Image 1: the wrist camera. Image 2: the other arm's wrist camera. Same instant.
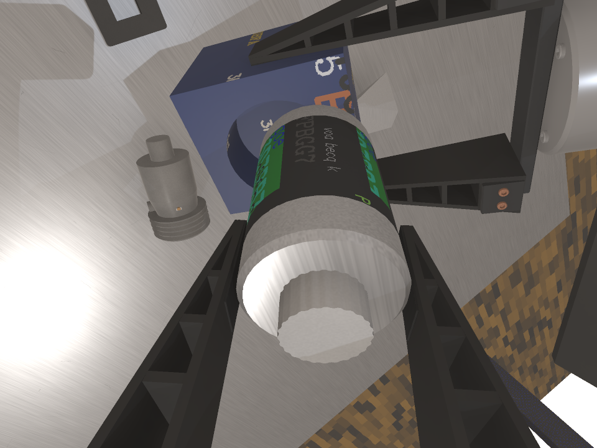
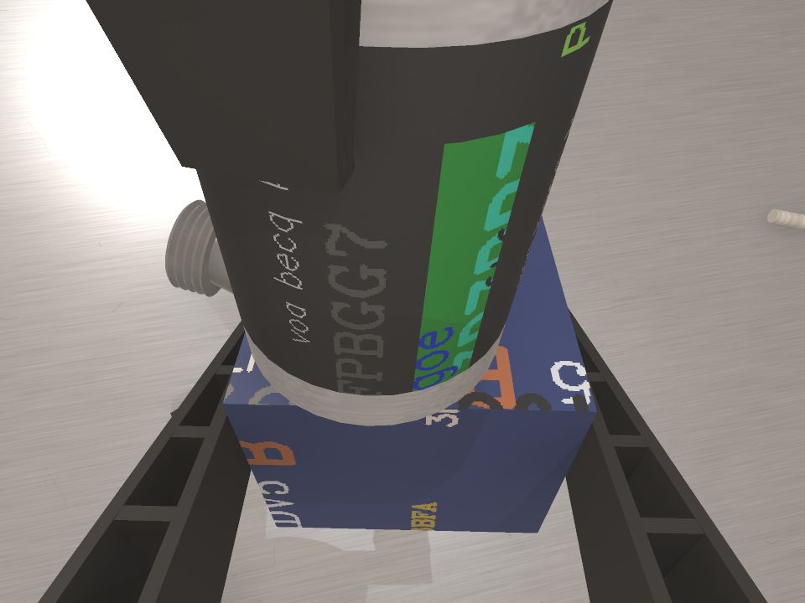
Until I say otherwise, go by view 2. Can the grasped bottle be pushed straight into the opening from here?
Not yet. Tilt the grasped bottle's tail end 2.7° left and 4.4° farther from the camera, pivoting on its leading end. Shift the grasped bottle 4.5 mm right and 14.4 mm farther from the camera. Then guide it straight in.
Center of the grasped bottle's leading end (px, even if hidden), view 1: (316, 157)
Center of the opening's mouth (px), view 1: (282, 153)
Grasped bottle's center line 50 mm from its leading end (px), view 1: (320, 231)
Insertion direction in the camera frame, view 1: [0.07, -0.69, 0.72]
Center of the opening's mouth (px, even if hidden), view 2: (395, 276)
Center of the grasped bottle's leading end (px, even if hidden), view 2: (375, 317)
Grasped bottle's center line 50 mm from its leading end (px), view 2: (379, 70)
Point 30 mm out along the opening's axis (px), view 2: (393, 154)
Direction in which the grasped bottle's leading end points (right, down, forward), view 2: [-0.05, 0.65, 0.76]
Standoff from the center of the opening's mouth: 2.2 mm
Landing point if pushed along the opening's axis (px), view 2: (375, 325)
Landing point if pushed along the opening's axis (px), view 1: (316, 154)
